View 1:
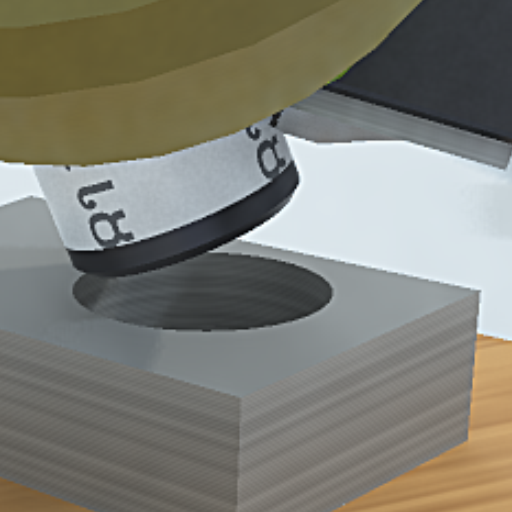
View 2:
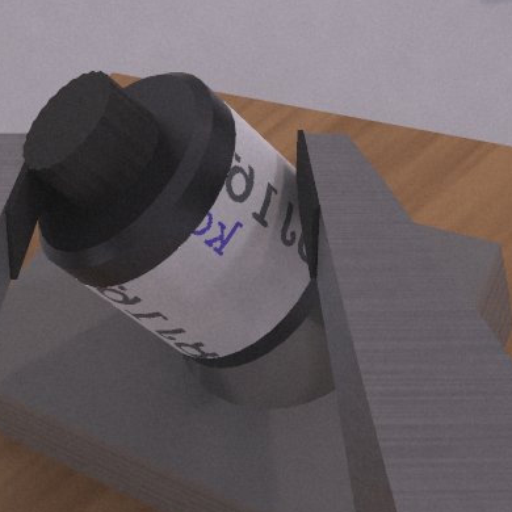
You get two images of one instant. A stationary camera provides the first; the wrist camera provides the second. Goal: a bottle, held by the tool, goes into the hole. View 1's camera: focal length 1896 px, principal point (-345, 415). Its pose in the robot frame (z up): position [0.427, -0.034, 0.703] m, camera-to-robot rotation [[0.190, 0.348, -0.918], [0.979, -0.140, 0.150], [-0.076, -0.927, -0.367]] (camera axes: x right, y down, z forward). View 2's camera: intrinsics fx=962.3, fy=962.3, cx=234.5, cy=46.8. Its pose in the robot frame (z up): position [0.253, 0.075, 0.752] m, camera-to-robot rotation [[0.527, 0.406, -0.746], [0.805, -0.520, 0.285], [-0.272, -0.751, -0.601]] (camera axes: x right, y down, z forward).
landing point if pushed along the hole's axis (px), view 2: (269, 304)
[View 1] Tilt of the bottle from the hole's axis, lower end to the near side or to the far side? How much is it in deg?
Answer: near side, 1°
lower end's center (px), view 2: (256, 273)
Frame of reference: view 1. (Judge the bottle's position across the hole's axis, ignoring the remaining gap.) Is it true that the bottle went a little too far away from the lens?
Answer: Yes
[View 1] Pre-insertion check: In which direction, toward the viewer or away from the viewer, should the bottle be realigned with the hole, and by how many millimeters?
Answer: Toward the viewer, 1.8 mm
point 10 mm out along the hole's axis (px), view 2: (269, 277)
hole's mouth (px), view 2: (281, 308)
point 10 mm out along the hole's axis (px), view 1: (202, 233)
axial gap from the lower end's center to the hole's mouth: 9.9 mm
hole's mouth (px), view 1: (200, 289)
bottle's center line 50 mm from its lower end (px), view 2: (78, 128)
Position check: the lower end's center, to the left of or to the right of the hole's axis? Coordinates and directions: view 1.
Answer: left
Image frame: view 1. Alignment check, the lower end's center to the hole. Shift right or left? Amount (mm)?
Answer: right, 2.3 mm
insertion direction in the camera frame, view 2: [0.27, 0.75, 0.60]
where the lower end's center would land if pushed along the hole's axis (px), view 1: (186, 286)
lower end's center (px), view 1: (188, 230)
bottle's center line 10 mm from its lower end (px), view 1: (167, 178)
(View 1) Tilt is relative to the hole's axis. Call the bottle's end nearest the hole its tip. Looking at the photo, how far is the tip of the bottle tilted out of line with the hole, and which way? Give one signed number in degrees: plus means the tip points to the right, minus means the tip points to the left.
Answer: 22°
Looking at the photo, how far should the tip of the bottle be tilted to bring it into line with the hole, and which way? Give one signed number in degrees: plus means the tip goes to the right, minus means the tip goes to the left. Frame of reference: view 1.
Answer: -22°
